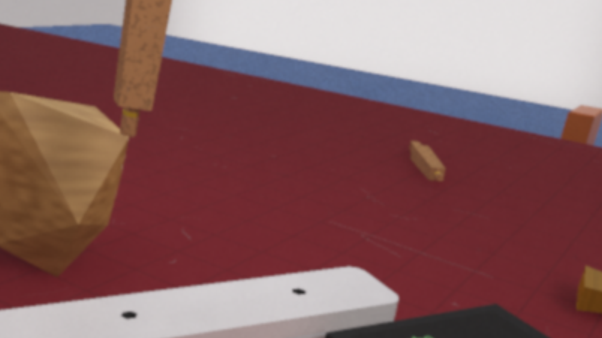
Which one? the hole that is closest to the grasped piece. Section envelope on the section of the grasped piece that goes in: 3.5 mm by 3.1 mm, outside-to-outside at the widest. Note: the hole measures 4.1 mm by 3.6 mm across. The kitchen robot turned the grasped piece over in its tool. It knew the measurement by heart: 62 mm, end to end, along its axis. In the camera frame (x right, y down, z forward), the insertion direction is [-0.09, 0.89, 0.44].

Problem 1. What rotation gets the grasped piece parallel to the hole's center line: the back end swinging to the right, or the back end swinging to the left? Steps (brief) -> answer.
Tip at (127, 134)
20 mm back along its center line: (142, 38)
If it were straight, that would be at (129, 36)
The difference has a component of 13.6 px to the right
At about 5.03 px/mm, that's 13.6 / 5.03 = 2.7 mm
Its back end leans asin(2.7 / 20) = 8° that way, so its tip points to the left
Answer: left
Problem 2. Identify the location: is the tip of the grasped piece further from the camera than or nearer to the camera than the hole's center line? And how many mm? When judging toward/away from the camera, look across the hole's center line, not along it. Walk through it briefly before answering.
Tip at (127, 134), hole at (129, 315)
Gap along the axis ≈ 43.9 mm
Pushed straight in, it lands at (125, 313)
Its miss has a component of 1.8 px further from the camera
Scale that way ≈ 2.0 px/mm
Offset = 1.8 / 2.0 = 0.9 mm
Answer: 0.9 mm further
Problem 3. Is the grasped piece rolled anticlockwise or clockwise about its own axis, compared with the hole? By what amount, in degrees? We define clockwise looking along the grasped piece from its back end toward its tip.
Hard to tell from this view: somewhere between 36° clockwise and 6° anticlockwise. A closer look or another angle would help.
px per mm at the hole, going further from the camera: 2.0
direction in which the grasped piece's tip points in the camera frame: [-0.22, 0.88, 0.43]
